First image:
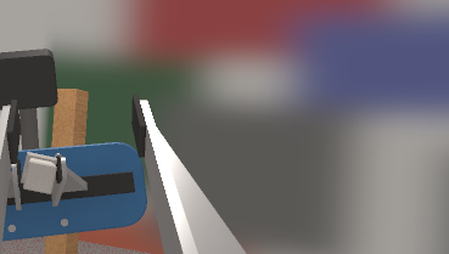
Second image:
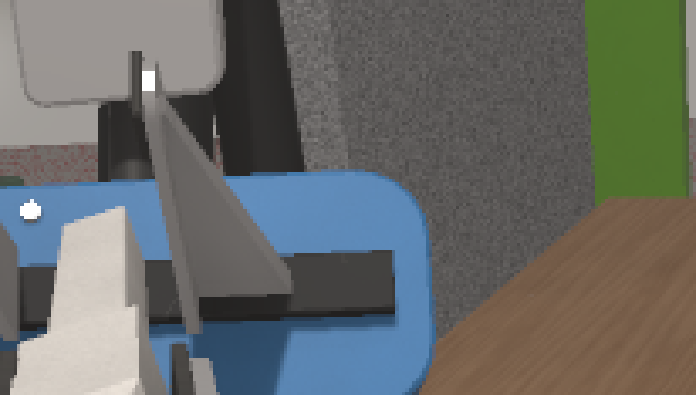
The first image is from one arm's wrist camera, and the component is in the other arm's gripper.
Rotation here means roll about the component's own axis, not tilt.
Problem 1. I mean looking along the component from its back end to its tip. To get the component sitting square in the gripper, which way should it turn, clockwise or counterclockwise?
Clockwise
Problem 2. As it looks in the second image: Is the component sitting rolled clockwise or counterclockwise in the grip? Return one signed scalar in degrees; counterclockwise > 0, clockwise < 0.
17
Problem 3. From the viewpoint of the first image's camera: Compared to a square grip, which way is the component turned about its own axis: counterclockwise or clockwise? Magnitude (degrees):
17° clockwise
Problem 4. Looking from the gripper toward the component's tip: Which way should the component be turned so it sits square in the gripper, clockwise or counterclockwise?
Clockwise
